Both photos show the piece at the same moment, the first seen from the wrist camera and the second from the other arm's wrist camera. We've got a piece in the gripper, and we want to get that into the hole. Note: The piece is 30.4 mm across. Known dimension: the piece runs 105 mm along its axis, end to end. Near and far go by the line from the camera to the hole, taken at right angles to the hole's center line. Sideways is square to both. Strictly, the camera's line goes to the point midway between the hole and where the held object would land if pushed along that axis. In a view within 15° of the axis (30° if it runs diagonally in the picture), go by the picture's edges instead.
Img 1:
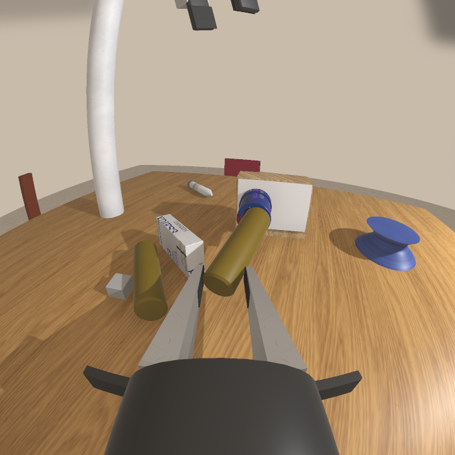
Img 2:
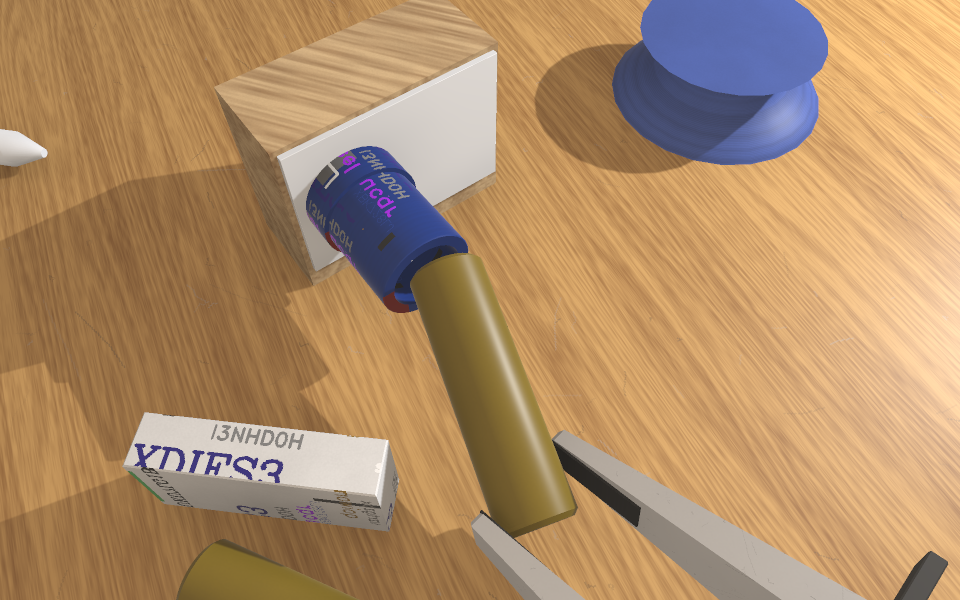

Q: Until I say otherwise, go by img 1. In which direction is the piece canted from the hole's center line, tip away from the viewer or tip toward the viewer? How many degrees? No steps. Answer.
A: Toward, 14°
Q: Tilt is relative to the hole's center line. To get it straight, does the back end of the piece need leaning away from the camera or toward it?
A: Toward the camera
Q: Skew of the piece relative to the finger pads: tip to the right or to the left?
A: Right
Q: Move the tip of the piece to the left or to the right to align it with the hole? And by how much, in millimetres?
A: Left, 5.4 mm
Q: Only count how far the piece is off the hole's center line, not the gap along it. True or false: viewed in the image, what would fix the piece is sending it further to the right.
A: False
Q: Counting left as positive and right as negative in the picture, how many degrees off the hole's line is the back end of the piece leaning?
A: 16°
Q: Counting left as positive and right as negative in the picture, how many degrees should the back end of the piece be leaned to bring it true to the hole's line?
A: -16°
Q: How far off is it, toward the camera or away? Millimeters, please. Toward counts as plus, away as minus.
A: +5.3 mm
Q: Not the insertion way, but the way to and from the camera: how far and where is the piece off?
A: 5.3 mm too close to the camera
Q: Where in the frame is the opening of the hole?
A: (253, 219)
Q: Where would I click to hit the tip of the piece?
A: (258, 217)
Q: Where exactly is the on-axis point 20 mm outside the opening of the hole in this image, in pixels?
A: (252, 226)
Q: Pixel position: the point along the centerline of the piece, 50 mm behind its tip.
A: (242, 245)
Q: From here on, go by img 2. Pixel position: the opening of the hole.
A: (427, 275)
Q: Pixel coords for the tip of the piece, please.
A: (444, 269)
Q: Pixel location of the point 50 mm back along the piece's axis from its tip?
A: (487, 385)
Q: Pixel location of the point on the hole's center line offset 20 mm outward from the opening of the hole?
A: (456, 308)
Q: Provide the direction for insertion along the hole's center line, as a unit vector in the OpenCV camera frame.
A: [-0.60, -0.67, 0.45]
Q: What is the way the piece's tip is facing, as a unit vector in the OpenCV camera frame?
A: [-0.34, -0.89, 0.31]
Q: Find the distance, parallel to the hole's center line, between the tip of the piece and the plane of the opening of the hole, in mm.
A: 4.9 mm
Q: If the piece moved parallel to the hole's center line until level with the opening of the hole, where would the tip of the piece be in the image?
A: (437, 261)
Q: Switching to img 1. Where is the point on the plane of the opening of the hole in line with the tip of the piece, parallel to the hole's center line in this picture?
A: (258, 215)
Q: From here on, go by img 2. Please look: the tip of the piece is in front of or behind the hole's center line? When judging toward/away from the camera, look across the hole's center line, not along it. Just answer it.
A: In front
